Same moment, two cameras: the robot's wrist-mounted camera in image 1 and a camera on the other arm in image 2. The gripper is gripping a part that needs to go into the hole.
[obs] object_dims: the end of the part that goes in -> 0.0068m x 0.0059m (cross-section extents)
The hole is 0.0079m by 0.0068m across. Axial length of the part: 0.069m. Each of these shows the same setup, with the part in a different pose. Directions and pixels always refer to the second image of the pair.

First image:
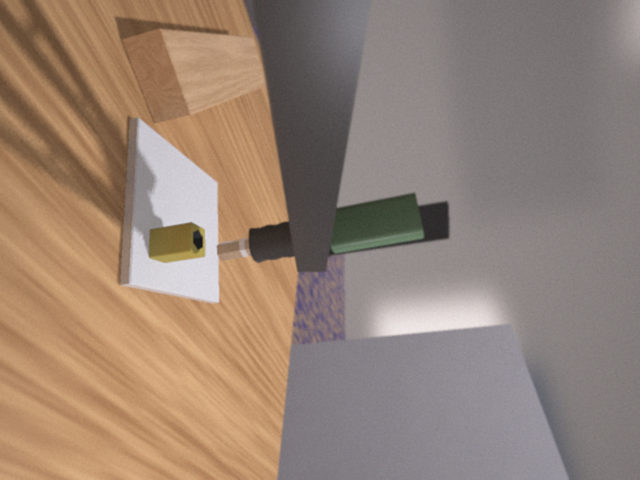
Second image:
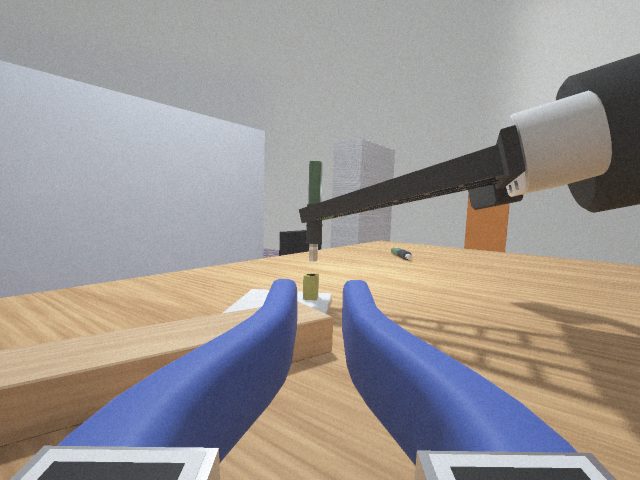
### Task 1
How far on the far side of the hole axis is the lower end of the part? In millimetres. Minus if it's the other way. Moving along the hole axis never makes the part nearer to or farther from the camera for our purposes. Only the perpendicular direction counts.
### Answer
6

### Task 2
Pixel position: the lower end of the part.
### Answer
[313, 260]

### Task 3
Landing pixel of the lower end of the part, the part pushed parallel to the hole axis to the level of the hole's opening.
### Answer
[313, 273]

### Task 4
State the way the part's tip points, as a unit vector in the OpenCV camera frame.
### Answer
[-0.03, 0.99, 0.14]

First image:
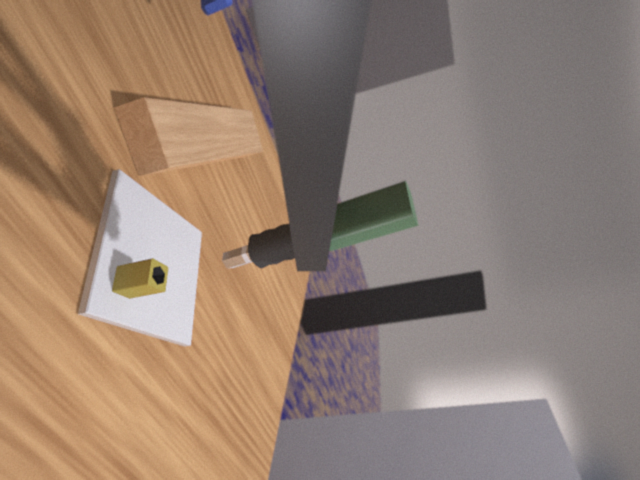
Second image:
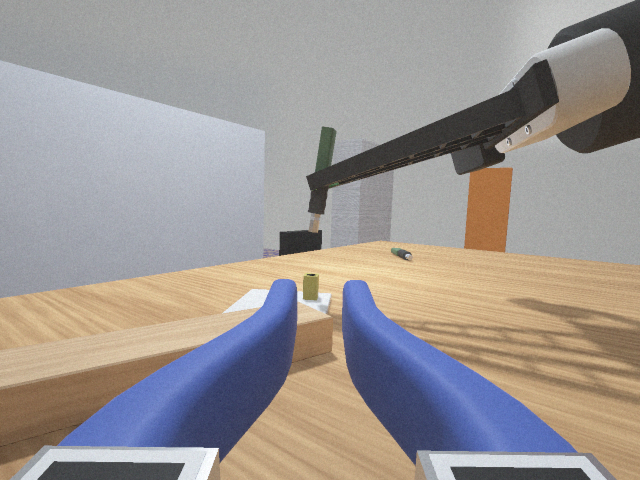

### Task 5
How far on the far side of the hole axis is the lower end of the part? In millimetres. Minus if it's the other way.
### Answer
0

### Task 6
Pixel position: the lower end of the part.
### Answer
[313, 231]

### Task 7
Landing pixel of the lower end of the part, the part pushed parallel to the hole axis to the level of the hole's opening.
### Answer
[311, 274]

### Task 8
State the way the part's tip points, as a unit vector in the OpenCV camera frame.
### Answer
[-0.16, 0.98, 0.15]

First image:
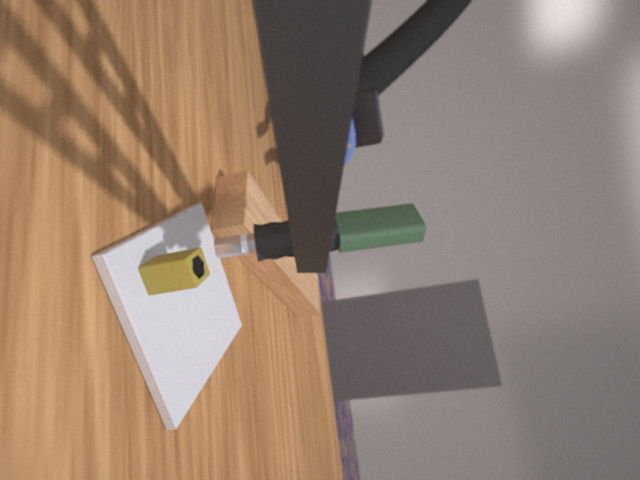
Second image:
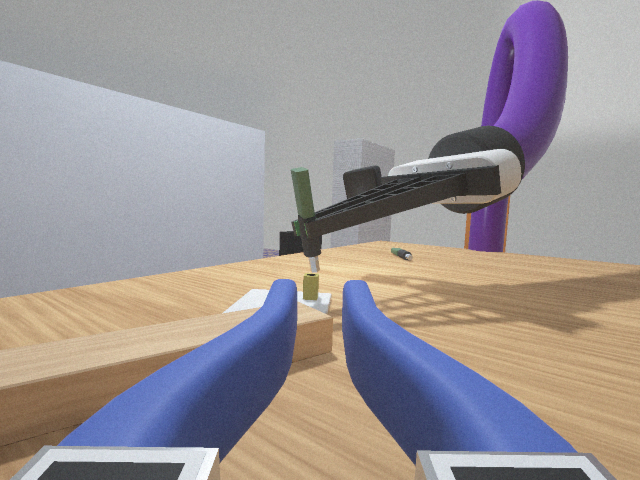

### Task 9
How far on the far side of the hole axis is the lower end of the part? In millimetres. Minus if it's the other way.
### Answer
-7

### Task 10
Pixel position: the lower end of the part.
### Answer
[315, 270]

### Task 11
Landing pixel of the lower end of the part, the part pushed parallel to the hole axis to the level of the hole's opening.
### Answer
[315, 276]

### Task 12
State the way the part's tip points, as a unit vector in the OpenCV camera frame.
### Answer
[0.13, 0.92, 0.38]

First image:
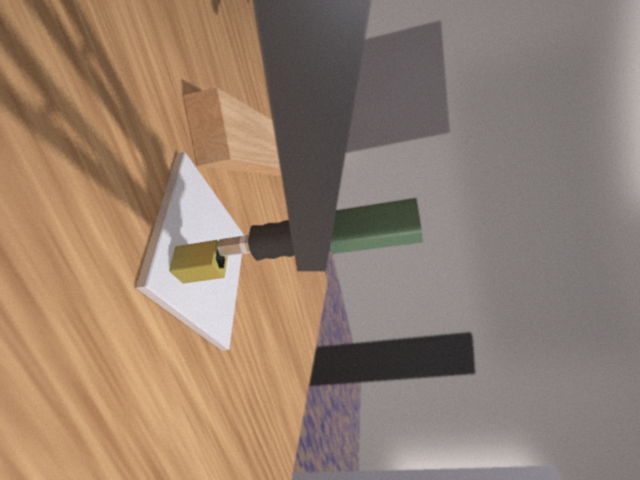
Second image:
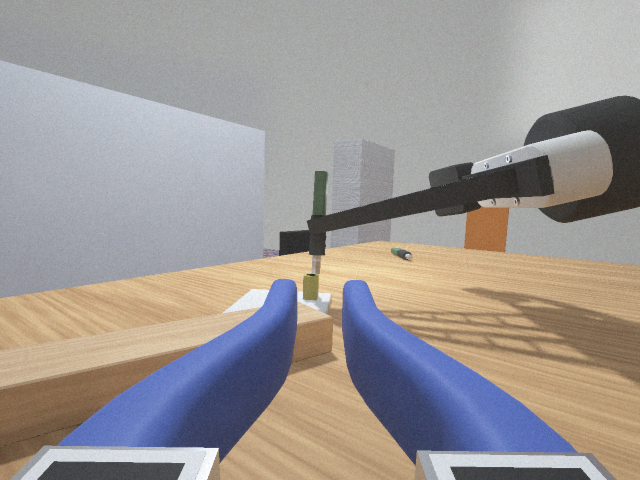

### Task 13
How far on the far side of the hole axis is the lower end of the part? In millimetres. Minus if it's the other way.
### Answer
-3

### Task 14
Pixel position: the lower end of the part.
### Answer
[315, 273]

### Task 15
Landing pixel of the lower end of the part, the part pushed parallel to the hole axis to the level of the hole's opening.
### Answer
[315, 275]

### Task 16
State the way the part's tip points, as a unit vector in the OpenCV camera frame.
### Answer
[-0.06, 1.00, 0.08]
